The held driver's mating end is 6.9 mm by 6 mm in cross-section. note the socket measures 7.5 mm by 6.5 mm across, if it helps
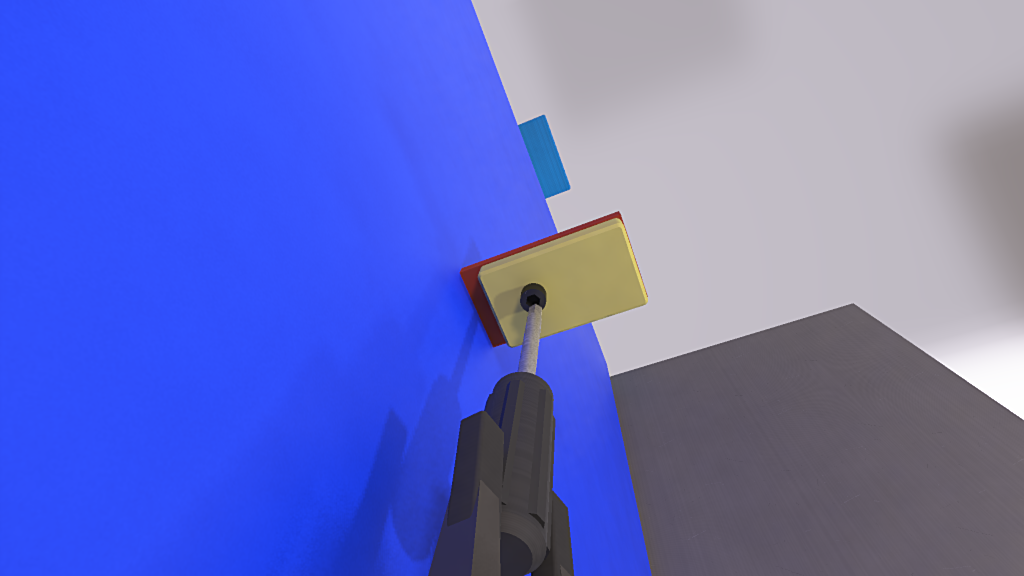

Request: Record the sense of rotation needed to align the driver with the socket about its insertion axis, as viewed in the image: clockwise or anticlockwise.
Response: clockwise
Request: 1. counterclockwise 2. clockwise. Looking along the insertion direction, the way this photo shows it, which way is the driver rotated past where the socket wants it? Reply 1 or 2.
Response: 1
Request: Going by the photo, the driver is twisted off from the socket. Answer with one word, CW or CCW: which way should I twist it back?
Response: CW
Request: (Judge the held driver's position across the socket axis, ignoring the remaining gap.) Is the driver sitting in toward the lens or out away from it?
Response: out
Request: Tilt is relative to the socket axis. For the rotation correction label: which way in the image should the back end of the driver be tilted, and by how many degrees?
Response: Right, 2°
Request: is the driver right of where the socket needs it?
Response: yes
